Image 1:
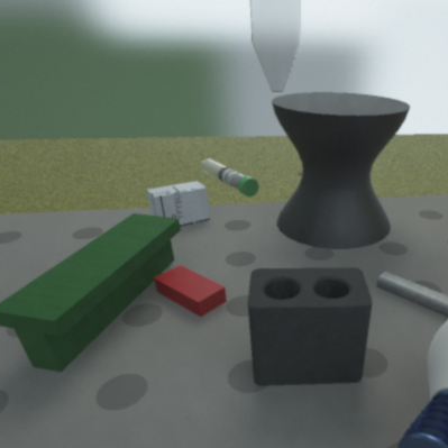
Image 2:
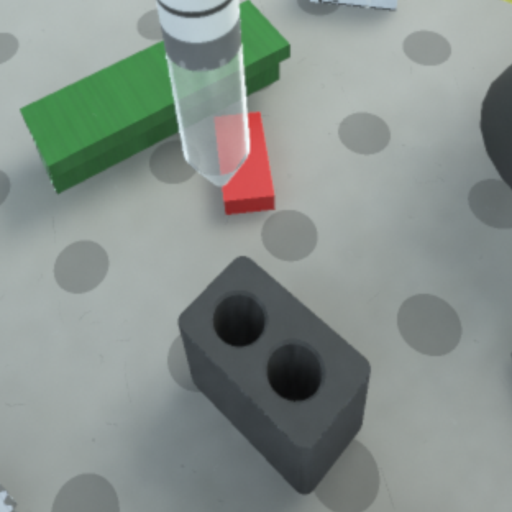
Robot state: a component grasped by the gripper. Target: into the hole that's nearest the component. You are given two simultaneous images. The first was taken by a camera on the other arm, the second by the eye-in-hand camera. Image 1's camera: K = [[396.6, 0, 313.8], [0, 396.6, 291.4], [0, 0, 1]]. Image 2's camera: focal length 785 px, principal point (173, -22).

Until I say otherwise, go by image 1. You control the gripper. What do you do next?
It's lined up and straight, so push it straight in.
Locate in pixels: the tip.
(277, 91)
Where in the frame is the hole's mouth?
(281, 287)
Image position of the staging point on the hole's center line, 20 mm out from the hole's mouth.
(281, 247)
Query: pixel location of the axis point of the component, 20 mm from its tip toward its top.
(275, 18)
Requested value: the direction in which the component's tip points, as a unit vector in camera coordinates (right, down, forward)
[-0.03, 0.83, 0.56]
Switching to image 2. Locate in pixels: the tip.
(220, 179)
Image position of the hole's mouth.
(238, 318)
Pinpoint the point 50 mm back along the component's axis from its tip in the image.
(202, 42)
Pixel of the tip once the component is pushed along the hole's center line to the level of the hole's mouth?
(238, 317)
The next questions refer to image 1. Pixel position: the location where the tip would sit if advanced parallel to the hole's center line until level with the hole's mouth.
(281, 287)
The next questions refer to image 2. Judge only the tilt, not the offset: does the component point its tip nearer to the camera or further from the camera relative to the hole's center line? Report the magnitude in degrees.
0°
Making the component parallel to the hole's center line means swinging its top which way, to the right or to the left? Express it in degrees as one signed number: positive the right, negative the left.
0
